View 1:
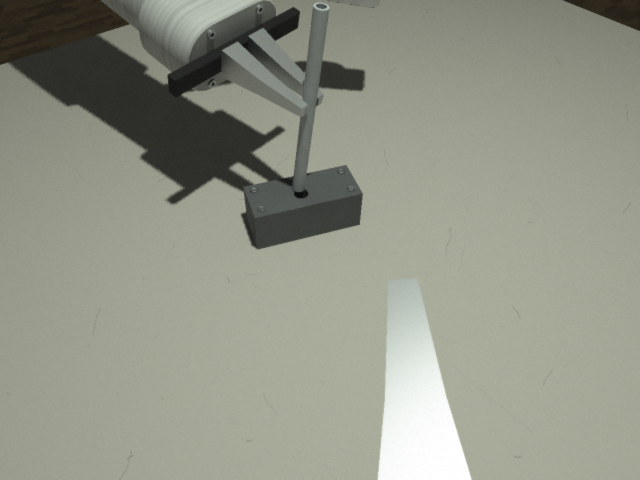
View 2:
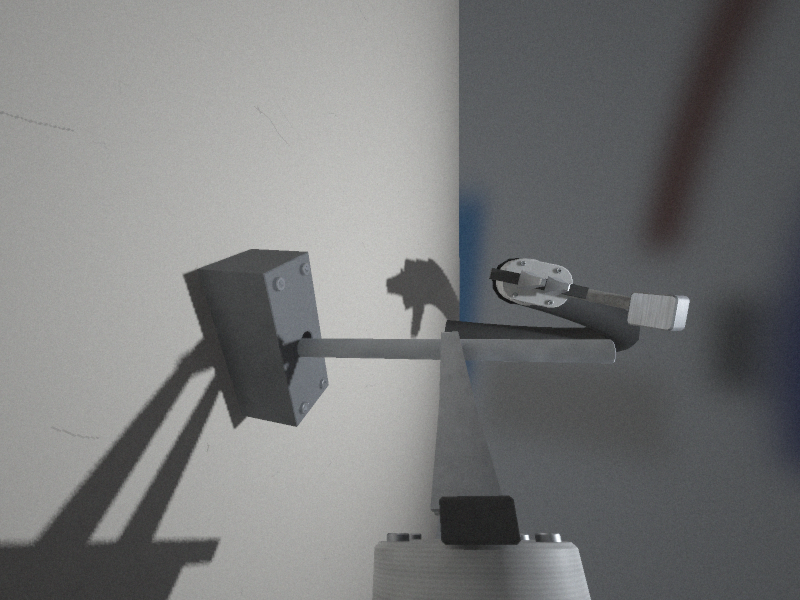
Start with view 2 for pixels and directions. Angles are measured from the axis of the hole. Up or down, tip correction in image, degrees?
Up 6°
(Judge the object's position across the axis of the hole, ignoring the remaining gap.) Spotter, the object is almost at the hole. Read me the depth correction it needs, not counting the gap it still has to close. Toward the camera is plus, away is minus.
-3 mm
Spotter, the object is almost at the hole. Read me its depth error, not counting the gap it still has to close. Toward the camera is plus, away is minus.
+3 mm
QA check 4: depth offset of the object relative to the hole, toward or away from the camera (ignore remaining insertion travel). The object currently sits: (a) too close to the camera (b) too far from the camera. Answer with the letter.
a
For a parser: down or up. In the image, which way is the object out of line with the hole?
down
